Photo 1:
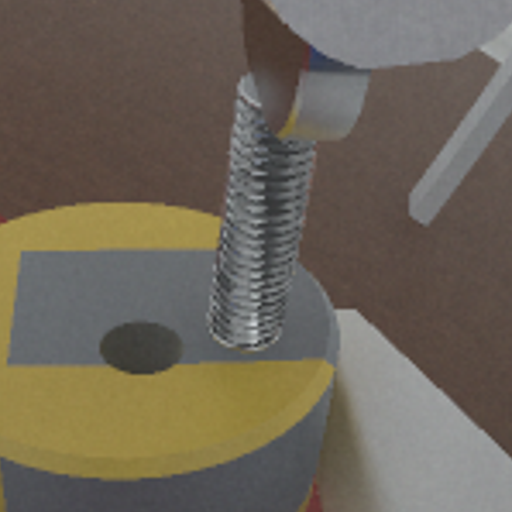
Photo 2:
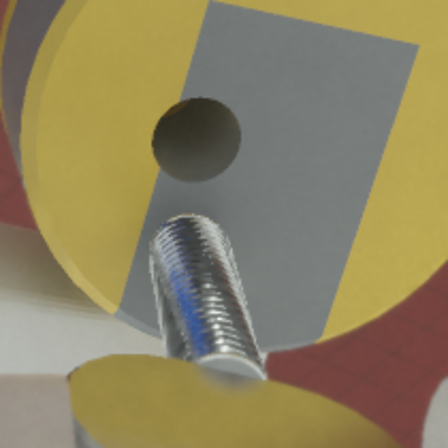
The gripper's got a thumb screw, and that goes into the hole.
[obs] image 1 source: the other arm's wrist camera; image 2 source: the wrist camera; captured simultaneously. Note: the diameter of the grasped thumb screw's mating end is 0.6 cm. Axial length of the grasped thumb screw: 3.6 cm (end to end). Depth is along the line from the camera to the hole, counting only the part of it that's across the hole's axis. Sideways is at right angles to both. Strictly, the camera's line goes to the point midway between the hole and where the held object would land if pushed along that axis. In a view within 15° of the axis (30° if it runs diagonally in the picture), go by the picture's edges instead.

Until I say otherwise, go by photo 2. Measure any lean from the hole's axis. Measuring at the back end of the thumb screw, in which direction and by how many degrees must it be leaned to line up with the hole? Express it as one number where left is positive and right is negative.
-6°
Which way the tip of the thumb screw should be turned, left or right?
It should be turned to the left.
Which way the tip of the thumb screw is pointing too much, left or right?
It points too much to the right.
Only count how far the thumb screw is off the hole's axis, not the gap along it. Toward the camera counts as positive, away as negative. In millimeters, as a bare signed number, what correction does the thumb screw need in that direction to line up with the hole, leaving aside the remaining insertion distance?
7.0
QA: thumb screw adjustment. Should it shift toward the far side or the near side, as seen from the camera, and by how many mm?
Near side, 7.0 mm
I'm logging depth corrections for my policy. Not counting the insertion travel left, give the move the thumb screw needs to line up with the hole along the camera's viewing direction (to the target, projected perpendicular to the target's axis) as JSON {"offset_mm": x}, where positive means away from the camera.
{"offset_mm": -7.0}
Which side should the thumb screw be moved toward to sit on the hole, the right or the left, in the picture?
right
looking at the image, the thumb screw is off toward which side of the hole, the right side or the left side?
the left side
